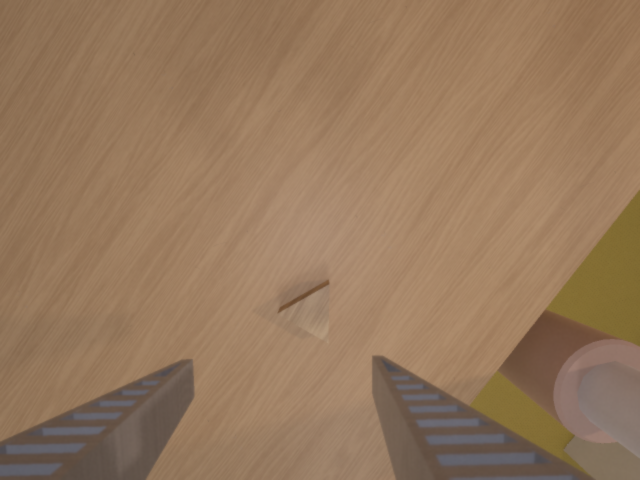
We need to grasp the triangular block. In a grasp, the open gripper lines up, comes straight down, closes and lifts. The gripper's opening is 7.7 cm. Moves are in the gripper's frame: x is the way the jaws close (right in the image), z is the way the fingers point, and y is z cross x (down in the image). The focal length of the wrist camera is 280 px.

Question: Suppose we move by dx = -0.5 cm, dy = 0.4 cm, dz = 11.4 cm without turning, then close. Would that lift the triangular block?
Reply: Yes.
